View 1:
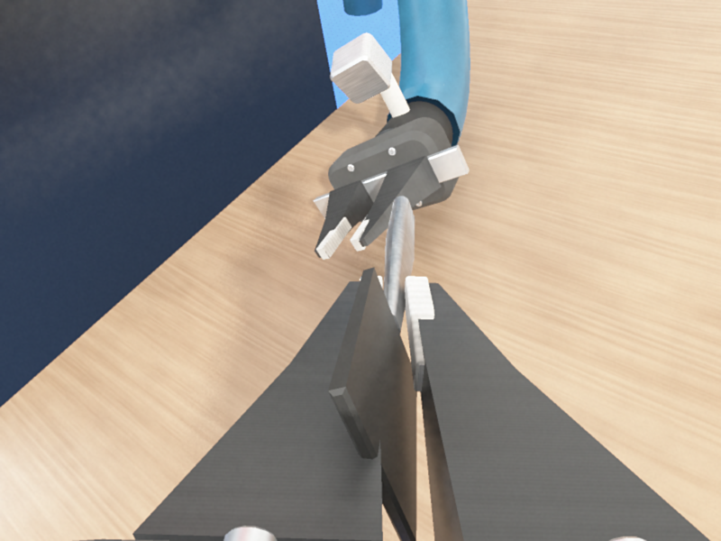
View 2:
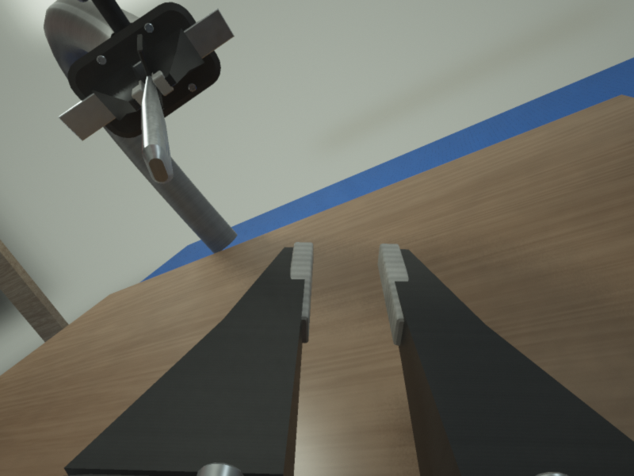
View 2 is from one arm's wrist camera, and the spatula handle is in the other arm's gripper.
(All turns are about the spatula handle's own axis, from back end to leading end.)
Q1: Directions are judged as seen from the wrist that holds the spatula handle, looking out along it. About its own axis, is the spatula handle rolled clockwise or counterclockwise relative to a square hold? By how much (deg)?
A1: Counterclockwise, 21°
